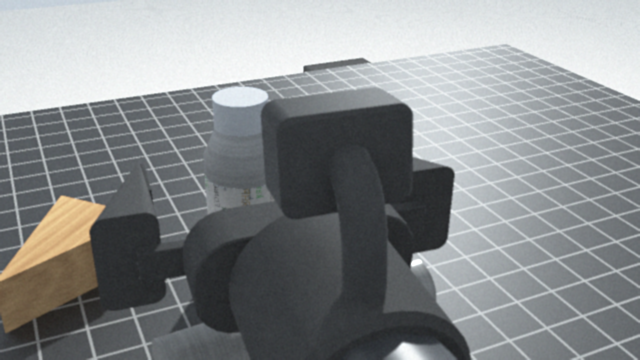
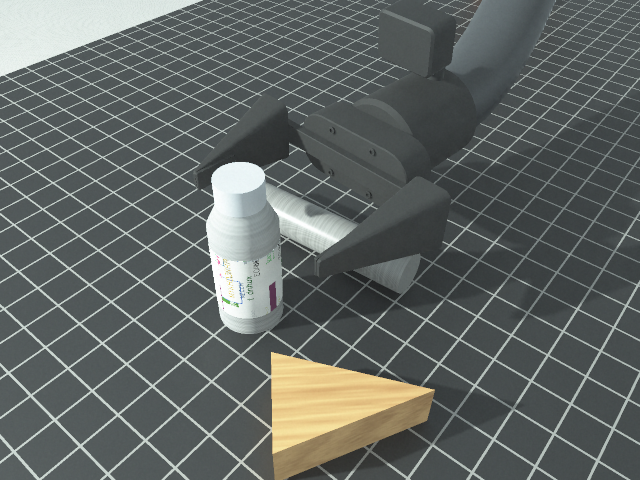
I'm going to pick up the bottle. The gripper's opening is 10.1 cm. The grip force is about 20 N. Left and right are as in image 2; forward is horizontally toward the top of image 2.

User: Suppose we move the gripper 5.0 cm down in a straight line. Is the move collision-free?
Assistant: No.
